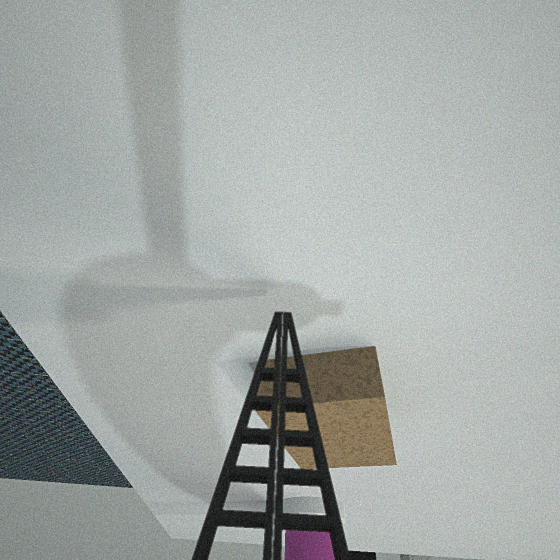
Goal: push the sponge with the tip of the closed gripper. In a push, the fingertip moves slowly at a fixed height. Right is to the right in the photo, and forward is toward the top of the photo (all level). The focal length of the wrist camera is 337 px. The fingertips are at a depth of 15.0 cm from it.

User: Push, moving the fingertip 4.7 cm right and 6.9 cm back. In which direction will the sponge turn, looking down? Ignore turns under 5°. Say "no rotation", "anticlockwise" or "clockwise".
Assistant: clockwise
